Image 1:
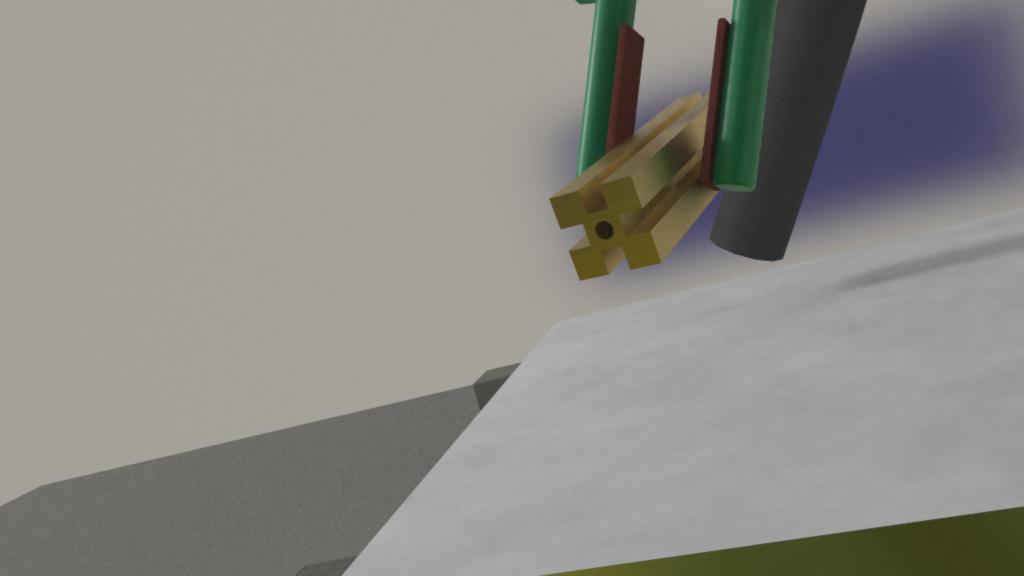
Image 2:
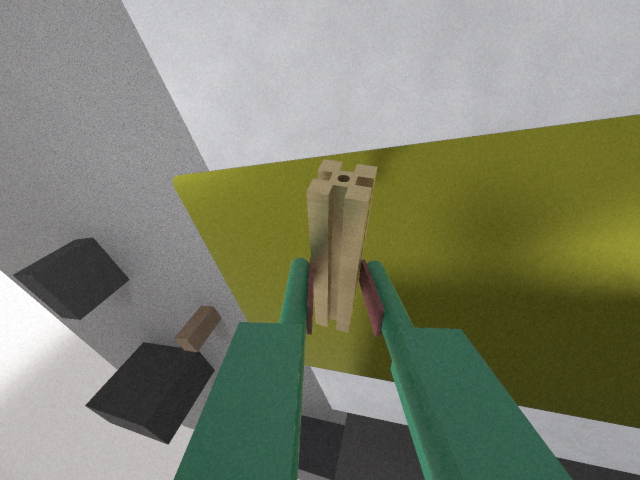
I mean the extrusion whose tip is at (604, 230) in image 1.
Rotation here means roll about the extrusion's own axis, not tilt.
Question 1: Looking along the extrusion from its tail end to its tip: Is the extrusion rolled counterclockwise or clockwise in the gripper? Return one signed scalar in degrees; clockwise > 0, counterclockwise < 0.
16
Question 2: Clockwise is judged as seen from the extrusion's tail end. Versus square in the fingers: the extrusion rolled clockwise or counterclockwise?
Clockwise
